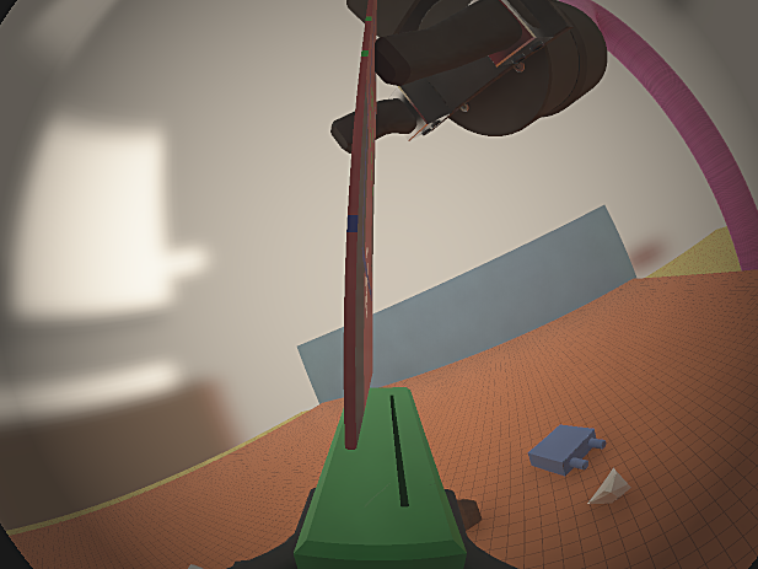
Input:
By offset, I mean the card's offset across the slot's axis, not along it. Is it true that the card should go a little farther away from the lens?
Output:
Yes

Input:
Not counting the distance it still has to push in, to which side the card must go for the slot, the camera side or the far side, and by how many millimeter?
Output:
To the far side, 14.9 mm.

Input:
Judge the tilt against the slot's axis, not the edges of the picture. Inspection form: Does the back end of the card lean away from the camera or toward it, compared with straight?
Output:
The back end leans 8° away from the camera.

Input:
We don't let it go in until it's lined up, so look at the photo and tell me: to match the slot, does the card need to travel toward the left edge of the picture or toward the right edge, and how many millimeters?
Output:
Toward the right edge, 5.7 mm

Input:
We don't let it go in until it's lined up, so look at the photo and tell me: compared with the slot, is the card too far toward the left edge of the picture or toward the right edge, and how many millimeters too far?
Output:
Toward the left edge, 5.7 mm

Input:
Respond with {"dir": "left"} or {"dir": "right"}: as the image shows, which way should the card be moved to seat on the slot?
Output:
{"dir": "right"}
